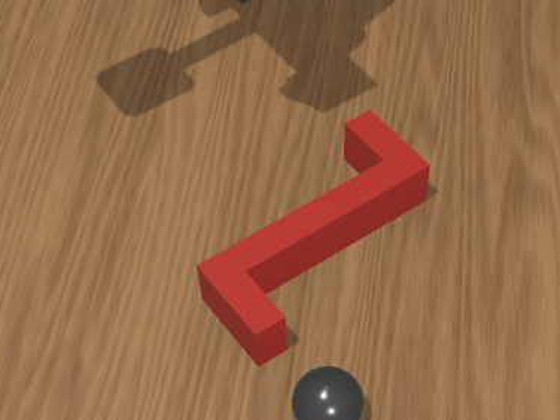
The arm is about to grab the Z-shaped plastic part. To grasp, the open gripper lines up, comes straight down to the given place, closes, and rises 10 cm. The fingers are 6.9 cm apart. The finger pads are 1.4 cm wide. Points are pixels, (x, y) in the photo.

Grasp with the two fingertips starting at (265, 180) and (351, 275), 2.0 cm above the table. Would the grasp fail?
No
